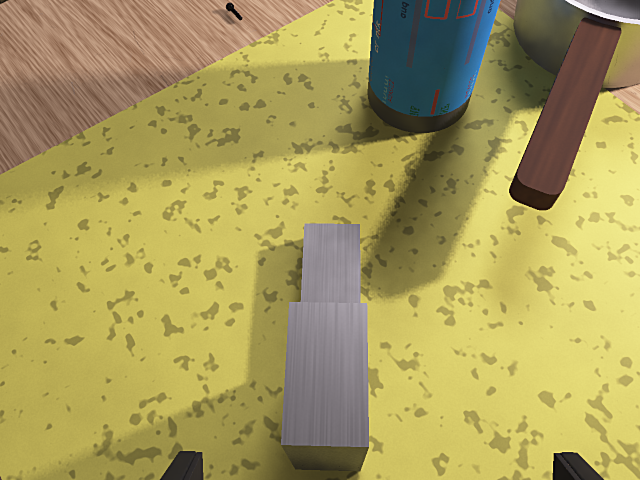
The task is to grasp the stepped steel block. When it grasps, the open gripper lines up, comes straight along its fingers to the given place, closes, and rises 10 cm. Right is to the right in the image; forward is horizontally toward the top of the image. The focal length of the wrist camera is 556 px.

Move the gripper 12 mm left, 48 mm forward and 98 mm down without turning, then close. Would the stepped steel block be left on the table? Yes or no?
No

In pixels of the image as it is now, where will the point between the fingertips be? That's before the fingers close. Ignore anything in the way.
(329, 380)

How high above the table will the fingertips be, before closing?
21 mm
